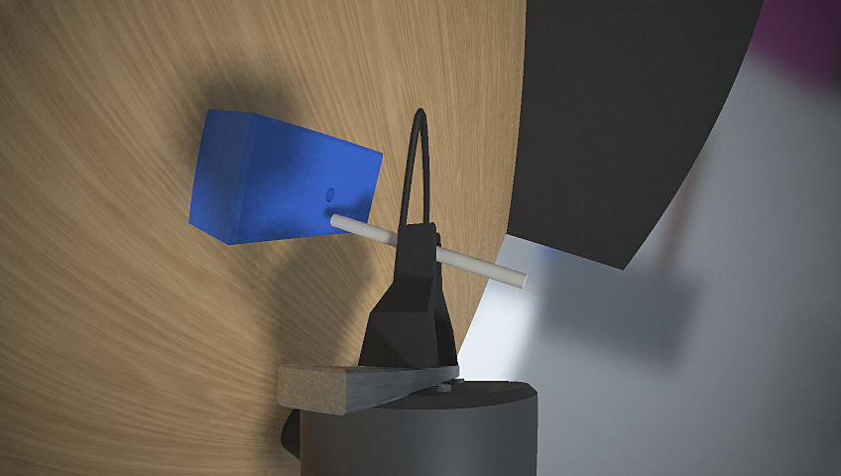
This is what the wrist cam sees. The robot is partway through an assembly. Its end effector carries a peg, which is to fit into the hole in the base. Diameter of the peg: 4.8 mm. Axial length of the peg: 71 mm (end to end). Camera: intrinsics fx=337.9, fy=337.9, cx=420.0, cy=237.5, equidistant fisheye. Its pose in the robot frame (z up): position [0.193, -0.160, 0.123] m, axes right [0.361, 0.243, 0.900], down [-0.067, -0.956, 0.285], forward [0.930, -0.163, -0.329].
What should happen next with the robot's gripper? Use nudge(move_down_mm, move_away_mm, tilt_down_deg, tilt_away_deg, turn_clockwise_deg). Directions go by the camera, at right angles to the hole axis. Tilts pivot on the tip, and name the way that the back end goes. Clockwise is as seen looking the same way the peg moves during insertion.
nudge(-8.8, 7.5, 0, 0, 0)
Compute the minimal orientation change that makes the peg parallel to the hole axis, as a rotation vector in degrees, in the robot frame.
[0, 0, 0]
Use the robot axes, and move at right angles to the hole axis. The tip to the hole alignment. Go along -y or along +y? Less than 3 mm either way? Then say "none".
+y
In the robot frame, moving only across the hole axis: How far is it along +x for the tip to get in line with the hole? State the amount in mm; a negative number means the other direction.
8.8
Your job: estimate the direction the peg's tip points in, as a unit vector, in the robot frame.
[0.00, 0.00, -1.00]
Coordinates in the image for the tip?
(333,219)
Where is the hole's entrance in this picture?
(330,194)
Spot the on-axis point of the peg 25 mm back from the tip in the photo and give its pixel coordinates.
(392,238)
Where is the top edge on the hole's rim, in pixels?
(332,187)
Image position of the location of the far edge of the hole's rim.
(334,196)
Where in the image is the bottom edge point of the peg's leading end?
(331,225)
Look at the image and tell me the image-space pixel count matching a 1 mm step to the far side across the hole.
1.4
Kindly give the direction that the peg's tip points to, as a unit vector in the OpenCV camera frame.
[-0.90, -0.28, 0.33]
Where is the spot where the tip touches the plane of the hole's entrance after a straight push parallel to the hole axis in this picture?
(312,212)
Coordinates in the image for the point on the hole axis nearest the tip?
(350,200)
